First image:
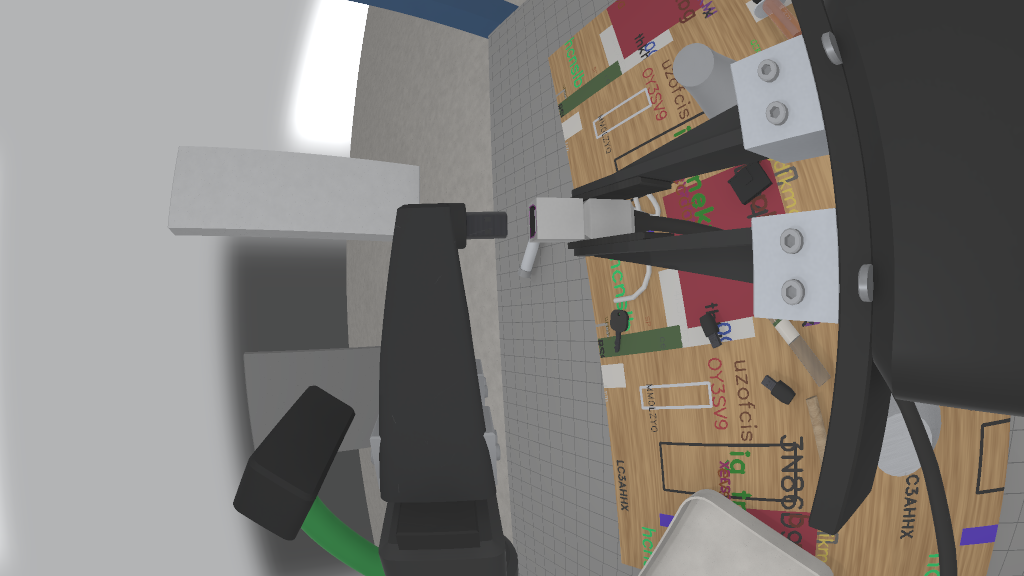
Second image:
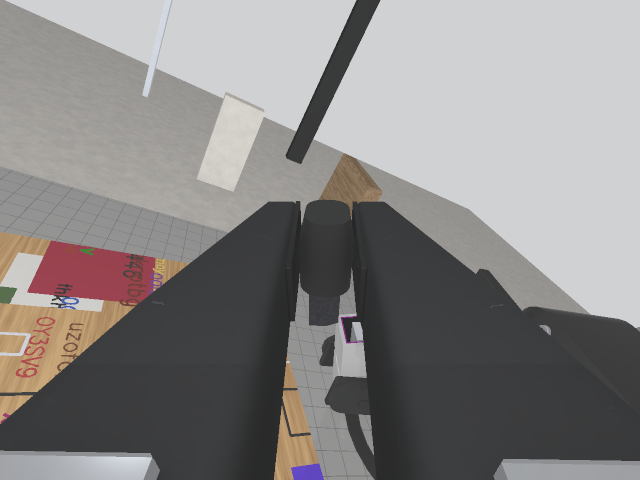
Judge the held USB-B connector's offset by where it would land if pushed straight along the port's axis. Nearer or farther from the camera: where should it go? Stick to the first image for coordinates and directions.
nearer

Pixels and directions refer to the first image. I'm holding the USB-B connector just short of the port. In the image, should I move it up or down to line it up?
up

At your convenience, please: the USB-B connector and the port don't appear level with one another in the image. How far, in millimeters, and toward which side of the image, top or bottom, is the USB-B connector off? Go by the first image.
Toward the bottom, 1 mm

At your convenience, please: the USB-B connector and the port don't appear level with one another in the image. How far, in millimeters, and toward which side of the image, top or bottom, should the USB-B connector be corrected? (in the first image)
Toward the top, 1 mm
